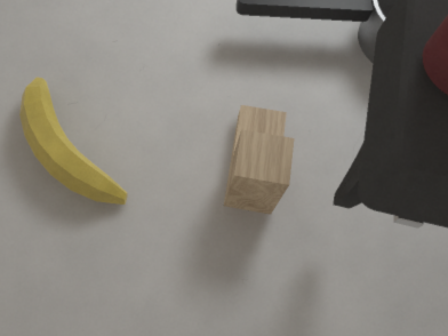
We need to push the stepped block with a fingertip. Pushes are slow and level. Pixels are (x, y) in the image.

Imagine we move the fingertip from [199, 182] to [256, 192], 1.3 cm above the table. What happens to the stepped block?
It slides, and turns counterclockwise by about 30° (seen from above).
